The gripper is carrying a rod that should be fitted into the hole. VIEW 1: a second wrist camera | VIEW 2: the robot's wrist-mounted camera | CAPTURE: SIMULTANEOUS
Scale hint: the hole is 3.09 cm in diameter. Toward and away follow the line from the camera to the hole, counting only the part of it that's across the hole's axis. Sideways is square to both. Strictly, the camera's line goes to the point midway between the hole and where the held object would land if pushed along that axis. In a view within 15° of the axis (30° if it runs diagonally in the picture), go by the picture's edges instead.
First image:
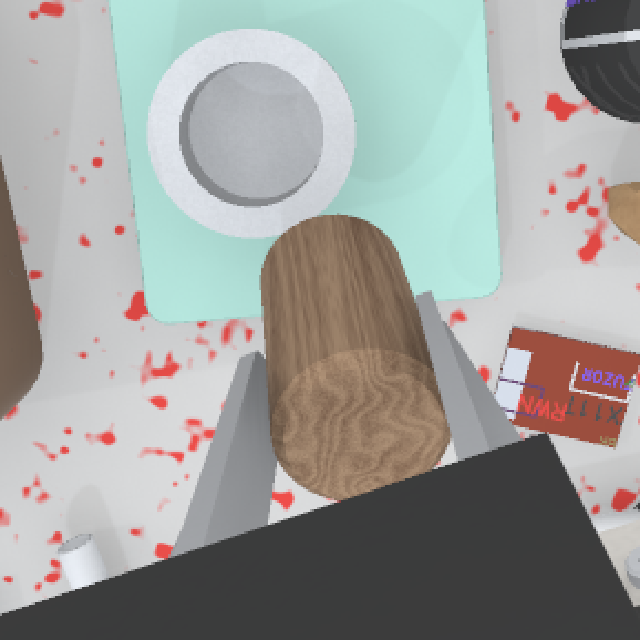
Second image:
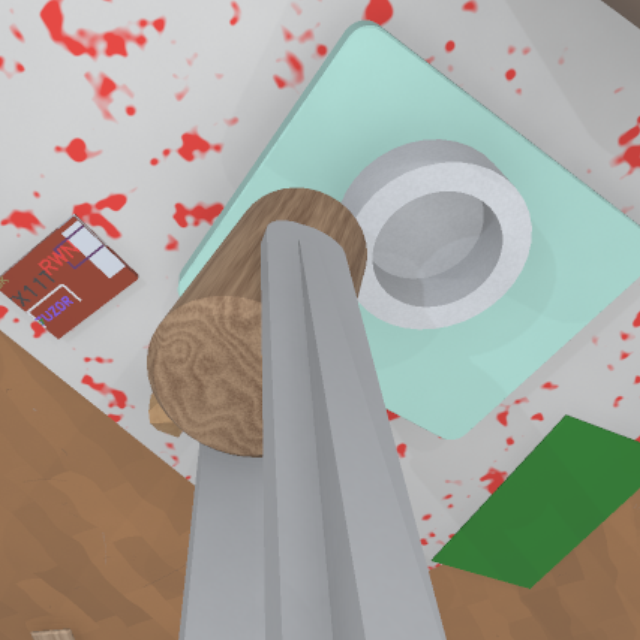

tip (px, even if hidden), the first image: x=331, y=275
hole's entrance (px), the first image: x=251, y=135
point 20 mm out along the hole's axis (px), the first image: x=241, y=142
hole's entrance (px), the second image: x=437, y=252
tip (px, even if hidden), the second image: x=301, y=249
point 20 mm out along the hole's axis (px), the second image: x=461, y=295
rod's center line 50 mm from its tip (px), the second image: x=243, y=367
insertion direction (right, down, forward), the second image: [-0.04, -0.56, 0.83]
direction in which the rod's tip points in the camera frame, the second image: [0.24, -0.48, 0.84]
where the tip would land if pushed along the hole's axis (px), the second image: x=298, y=235
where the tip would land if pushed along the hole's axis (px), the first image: x=331, y=268
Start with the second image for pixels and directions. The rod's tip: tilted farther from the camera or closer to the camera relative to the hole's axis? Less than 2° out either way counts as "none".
farther
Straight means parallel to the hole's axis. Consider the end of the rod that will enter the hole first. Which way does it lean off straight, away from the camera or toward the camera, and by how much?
Away from the camera, 11°
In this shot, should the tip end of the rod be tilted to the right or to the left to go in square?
It should be tilted to the left.
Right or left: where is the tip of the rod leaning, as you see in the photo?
right
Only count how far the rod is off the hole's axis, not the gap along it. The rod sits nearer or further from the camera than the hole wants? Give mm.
Nearer, 17.5 mm.
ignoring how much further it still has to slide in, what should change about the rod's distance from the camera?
make it farther
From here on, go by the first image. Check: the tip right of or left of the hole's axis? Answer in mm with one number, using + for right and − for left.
+17.0
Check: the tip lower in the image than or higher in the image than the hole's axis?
lower
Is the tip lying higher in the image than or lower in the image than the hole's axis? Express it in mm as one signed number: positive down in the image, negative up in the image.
+28.9
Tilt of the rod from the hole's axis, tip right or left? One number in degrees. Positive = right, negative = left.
-6
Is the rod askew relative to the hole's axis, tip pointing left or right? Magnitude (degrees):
left, 6°
